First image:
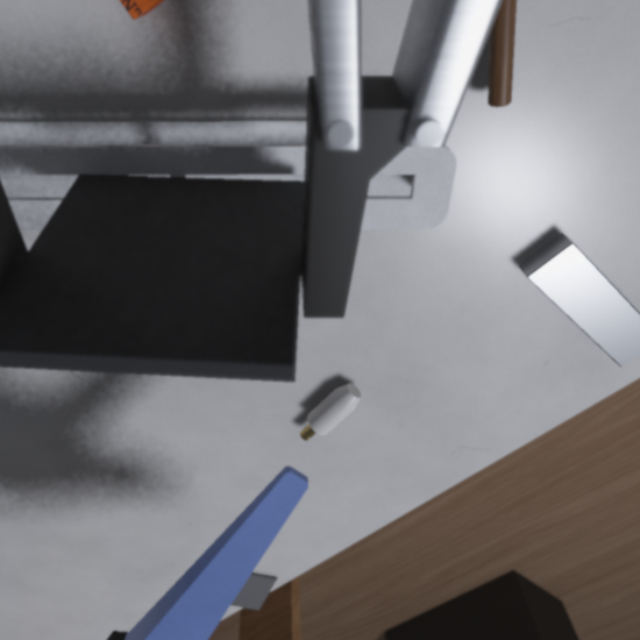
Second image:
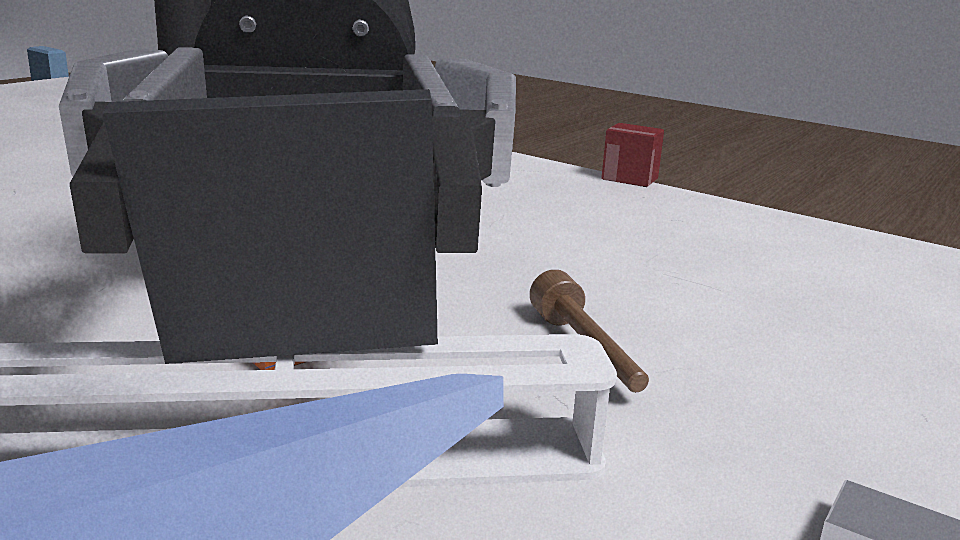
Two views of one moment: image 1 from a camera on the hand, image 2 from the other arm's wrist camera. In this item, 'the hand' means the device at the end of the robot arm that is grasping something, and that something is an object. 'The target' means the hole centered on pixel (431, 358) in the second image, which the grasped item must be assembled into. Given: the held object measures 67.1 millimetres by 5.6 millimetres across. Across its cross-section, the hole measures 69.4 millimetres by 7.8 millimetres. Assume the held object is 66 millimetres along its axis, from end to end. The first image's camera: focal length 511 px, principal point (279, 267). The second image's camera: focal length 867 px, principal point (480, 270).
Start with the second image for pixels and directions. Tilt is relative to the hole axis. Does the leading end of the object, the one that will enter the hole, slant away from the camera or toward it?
away
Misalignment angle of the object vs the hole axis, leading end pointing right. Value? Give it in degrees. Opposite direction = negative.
4
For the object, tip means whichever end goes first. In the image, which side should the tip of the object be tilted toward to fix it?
Left
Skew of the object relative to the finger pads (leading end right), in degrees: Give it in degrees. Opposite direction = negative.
4
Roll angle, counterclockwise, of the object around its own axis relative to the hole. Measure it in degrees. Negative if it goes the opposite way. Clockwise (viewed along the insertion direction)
0
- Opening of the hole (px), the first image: (299, 187)
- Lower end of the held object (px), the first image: (192, 185)
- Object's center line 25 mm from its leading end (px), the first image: (173, 237)
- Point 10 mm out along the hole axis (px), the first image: (300, 200)
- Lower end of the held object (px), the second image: (304, 347)
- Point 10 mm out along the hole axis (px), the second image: (432, 323)
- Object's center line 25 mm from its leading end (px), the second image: (293, 264)
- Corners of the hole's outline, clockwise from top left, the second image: (294, 354), (559, 349), (566, 363), (292, 369)
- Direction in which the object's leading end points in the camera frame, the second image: [-0.01, 0.83, 0.55]
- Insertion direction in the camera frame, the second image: [-0.05, 0.93, 0.37]
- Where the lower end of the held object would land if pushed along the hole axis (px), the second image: (304, 357)
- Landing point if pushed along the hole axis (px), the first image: (193, 181)
